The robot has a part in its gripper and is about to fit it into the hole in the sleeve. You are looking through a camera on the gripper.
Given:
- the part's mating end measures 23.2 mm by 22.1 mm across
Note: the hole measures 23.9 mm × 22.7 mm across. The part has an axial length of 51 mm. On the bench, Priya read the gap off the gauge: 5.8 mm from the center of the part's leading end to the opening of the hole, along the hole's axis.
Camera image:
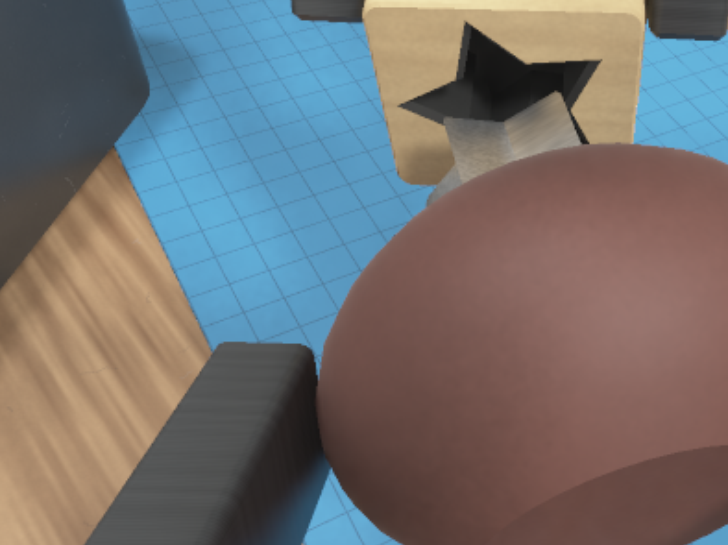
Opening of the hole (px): (508, 108)
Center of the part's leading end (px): (507, 158)
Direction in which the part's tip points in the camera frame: [-0.28, -0.81, 0.51]
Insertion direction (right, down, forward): [0.02, -0.85, 0.53]
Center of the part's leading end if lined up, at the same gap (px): (506, 142)
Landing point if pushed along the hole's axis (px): (510, 124)
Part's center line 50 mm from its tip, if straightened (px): (477, 536)

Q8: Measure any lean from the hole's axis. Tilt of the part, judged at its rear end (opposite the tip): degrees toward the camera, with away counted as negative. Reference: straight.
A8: 2.2°

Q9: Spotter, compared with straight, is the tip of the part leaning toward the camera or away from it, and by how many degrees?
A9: Away from the camera, 2.2°

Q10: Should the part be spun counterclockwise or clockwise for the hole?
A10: Clockwise

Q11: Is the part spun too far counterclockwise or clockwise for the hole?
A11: Counterclockwise

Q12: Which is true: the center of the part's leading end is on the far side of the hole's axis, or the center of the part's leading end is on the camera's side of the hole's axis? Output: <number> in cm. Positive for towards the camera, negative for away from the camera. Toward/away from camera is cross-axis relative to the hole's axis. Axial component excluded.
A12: -0.3
